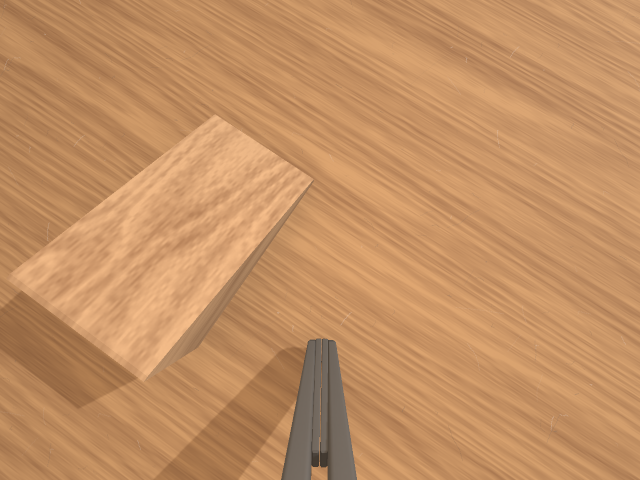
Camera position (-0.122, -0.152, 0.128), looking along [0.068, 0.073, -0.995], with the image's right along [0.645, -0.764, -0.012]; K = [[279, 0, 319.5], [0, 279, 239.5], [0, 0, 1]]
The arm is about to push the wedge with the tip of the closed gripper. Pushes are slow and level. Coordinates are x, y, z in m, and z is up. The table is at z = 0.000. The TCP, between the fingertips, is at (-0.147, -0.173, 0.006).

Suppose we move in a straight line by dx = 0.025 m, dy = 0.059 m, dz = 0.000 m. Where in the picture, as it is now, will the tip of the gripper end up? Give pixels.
(256, 213)

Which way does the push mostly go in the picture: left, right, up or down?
up

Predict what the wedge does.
It slides, and turns counterclockwise by about 20° (seen from above).
